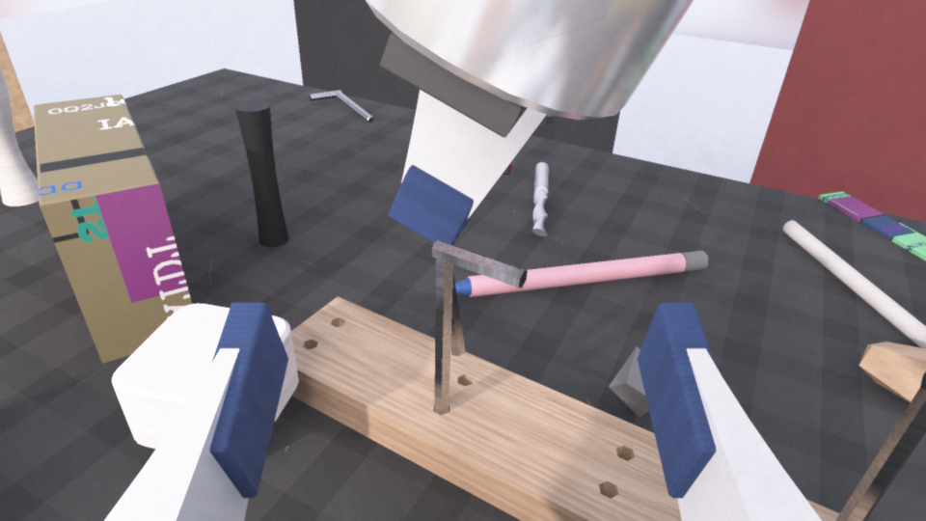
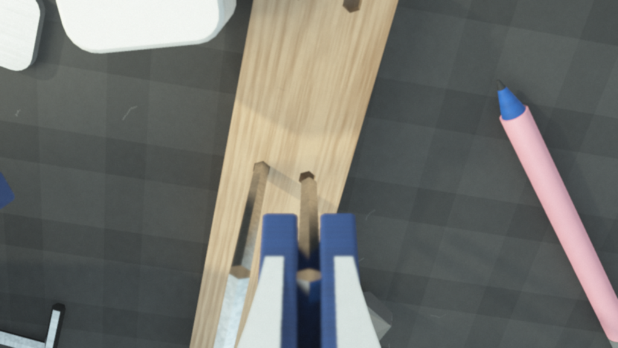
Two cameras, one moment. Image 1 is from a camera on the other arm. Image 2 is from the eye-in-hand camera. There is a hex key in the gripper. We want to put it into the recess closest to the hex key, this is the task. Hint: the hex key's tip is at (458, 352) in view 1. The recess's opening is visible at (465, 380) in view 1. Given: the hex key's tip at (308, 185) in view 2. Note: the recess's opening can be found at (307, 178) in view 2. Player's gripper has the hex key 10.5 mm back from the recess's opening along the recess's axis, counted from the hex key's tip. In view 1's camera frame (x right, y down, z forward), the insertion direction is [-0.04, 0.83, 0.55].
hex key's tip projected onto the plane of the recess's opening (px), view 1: (457, 376)
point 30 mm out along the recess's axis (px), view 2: (305, 229)
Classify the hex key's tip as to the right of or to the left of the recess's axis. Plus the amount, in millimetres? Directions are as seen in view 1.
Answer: left, 2.7 mm
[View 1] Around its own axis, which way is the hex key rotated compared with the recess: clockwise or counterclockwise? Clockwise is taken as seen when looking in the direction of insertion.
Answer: counterclockwise
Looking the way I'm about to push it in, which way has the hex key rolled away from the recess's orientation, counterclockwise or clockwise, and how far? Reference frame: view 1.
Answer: Counterclockwise, 13°.
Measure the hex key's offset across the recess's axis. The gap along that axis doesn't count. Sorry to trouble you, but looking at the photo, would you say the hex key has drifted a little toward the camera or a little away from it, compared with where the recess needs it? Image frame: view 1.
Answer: away
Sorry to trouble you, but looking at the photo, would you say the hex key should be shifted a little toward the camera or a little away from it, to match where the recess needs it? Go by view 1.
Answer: toward
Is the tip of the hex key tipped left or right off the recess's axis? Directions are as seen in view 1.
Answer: right
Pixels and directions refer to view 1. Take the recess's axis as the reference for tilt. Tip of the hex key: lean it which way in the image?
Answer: Left
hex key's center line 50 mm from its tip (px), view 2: (308, 258)
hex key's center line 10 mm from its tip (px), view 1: (454, 326)
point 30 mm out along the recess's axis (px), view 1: (469, 306)
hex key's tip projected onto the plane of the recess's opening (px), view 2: (309, 169)
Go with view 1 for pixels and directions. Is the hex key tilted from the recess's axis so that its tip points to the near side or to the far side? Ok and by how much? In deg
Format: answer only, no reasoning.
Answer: near side, 3 degrees
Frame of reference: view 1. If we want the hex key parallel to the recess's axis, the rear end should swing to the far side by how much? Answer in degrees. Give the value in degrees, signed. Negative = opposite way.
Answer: -3
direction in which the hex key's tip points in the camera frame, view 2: [0.00, -0.27, 0.96]
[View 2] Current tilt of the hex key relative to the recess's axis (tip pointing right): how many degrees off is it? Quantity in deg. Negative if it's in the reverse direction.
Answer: 0
